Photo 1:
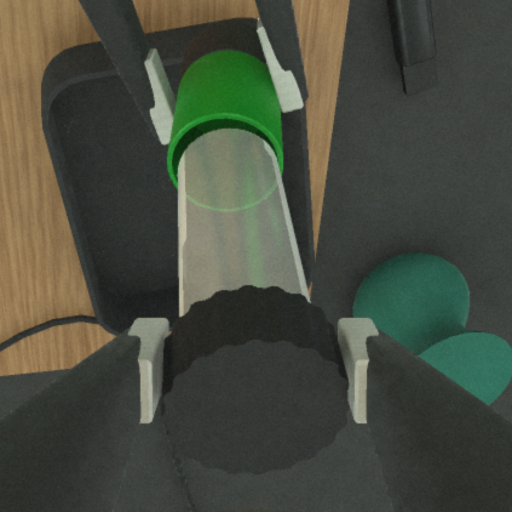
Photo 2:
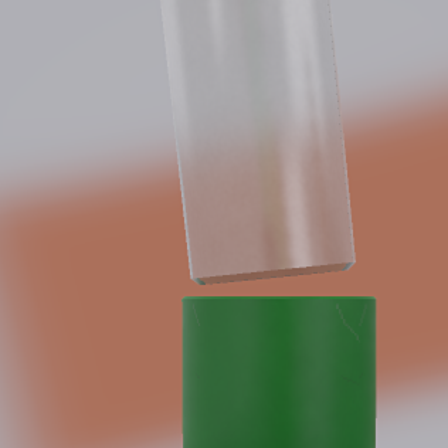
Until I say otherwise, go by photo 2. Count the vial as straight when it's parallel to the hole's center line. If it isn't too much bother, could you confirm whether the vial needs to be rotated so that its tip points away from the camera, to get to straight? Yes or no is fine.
No

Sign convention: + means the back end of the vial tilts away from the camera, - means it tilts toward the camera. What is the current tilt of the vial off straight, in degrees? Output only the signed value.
-2

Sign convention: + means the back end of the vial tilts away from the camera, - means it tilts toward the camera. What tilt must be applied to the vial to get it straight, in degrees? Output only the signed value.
+2

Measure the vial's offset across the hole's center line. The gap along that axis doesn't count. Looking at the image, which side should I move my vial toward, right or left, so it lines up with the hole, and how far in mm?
Right, 0.7 mm

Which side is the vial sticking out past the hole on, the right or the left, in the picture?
left

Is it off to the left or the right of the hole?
left

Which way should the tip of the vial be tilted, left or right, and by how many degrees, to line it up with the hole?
Left, 6 degrees

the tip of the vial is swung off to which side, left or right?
right

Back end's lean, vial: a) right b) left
b
